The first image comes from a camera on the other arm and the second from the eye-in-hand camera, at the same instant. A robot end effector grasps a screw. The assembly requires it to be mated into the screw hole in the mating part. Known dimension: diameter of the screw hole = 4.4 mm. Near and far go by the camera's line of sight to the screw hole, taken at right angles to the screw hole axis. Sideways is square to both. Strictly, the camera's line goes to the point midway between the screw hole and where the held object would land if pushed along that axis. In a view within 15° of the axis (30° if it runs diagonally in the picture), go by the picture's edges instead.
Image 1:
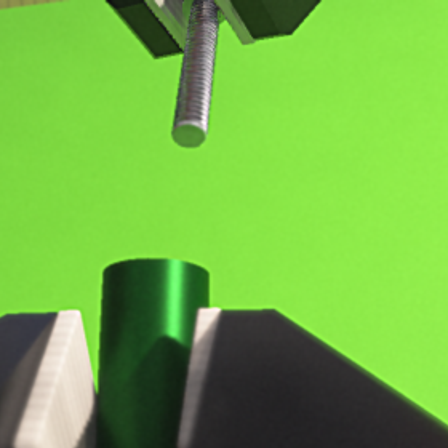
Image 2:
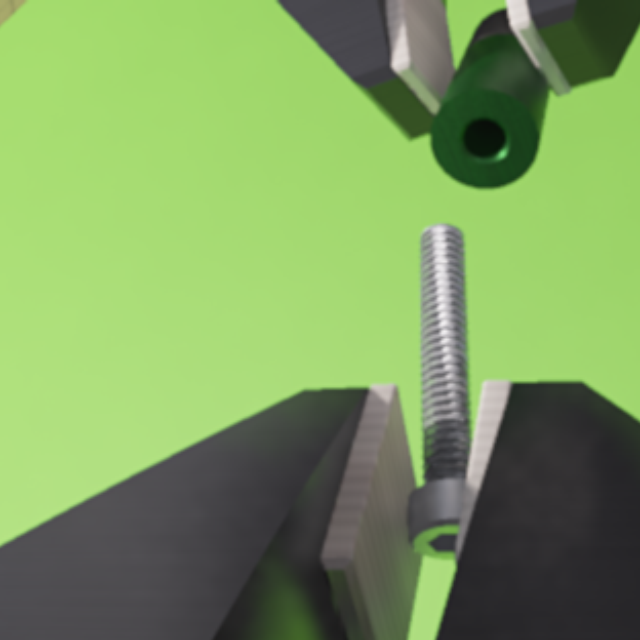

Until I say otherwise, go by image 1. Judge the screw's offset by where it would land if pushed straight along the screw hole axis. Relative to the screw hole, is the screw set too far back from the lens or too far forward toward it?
Too far back from the lens, 1.3 mm.
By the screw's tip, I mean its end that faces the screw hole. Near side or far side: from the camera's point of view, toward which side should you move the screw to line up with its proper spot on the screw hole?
Near side
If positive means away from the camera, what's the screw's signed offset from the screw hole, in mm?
+1.3 mm
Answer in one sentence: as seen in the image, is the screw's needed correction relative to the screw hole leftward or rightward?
Its needed correction is leftward.
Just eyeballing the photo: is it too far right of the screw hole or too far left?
It's too far right.
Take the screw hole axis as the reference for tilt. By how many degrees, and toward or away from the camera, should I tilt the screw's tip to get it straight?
22 degrees, away from the camera.
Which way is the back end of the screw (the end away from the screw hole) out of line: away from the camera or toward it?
Away from the camera
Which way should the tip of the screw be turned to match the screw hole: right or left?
Right
